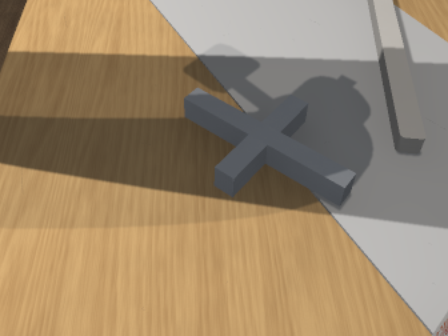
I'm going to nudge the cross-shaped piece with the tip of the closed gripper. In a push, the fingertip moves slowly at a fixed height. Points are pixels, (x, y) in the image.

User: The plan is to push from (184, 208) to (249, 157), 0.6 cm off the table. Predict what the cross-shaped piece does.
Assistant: It slides along with almost no turn.
